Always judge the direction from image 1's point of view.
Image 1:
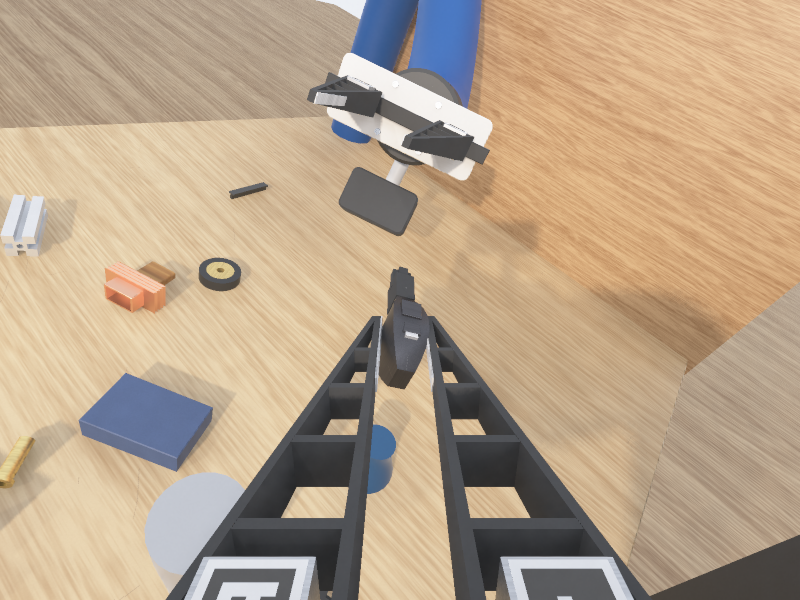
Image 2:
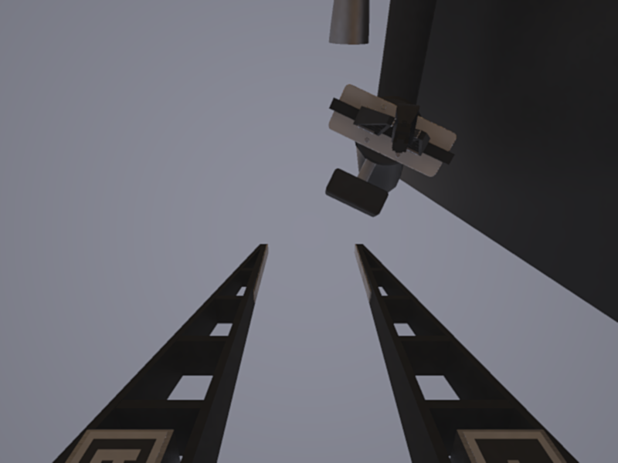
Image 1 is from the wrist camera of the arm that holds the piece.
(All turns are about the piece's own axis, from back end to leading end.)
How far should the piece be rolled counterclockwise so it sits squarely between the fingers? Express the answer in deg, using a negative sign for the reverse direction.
19.5
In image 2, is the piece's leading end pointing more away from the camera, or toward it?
Toward
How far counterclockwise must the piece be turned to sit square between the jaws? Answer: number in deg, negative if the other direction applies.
19.5
